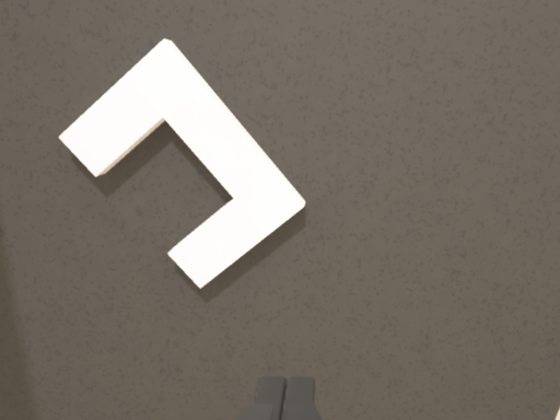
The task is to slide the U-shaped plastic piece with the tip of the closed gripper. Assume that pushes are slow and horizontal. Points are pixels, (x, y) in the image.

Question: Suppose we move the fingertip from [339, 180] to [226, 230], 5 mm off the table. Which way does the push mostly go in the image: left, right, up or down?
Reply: left

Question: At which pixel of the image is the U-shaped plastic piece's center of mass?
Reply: [195, 163]

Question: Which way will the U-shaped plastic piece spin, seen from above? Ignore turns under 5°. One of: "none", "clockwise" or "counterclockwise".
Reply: clockwise
